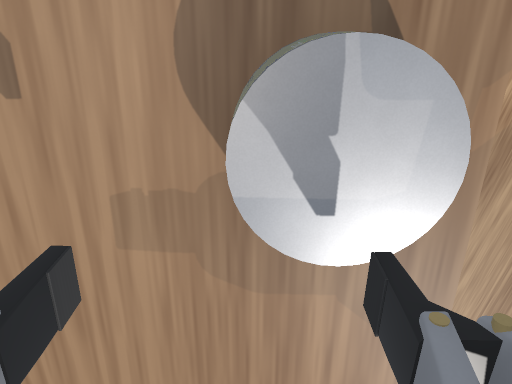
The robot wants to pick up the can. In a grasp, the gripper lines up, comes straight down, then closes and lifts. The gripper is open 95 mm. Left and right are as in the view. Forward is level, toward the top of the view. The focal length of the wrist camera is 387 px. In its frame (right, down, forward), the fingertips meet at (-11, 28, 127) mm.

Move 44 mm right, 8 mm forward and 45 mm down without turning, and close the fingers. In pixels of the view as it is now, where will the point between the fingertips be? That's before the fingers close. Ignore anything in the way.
(332, 198)

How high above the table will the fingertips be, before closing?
13 mm

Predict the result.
It's held firmly, and lifts cleanly.

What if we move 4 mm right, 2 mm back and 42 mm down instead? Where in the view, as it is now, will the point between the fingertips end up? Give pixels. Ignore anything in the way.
(239, 222)

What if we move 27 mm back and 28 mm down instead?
(229, 292)

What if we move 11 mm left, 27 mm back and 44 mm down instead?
(208, 269)

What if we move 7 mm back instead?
(222, 293)

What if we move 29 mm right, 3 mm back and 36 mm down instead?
(299, 233)

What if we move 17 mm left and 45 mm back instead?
(179, 378)

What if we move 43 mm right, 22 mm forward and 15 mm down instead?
(348, 197)
